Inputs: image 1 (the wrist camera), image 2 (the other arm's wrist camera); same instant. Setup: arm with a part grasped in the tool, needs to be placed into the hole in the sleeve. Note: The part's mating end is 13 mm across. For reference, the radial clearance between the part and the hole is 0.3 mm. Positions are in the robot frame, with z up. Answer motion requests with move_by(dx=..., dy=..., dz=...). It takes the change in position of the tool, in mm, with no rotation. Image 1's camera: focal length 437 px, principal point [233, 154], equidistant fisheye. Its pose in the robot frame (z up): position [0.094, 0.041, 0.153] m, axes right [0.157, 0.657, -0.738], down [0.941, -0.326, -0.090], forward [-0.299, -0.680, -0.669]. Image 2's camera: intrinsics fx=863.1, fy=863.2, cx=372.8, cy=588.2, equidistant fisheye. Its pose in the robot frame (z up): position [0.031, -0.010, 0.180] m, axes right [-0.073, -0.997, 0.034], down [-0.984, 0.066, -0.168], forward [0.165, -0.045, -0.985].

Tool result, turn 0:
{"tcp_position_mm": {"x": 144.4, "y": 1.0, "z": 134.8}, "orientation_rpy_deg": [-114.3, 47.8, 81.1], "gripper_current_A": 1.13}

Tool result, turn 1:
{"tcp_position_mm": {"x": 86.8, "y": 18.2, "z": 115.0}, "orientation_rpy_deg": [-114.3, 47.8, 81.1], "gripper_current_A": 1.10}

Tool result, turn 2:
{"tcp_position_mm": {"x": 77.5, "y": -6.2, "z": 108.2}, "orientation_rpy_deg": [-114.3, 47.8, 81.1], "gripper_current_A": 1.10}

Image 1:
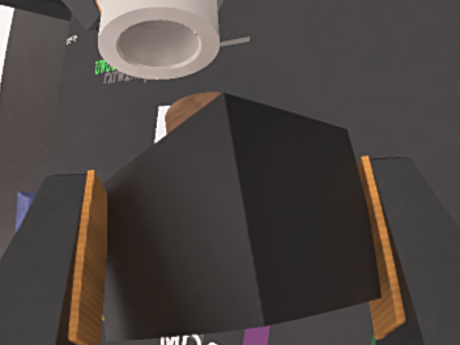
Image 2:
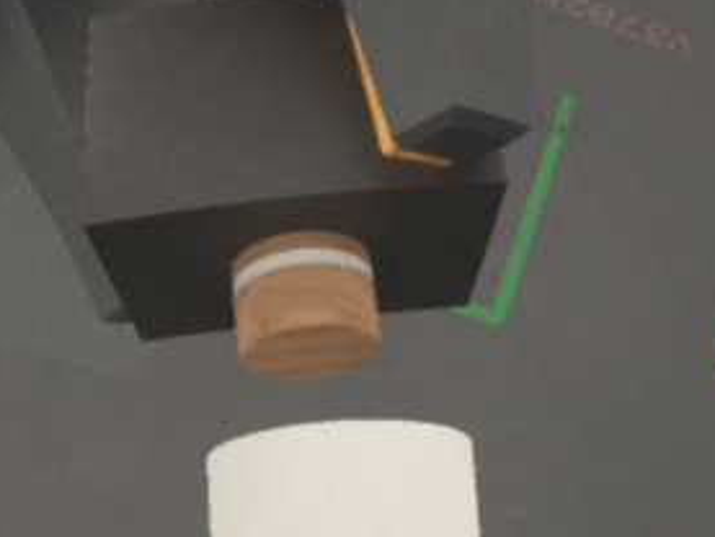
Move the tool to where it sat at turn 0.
move_by(dx=66.9, dy=7.2, dz=26.6)
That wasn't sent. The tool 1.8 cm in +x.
move_by(dx=18.0, dy=0.0, dz=0.0)
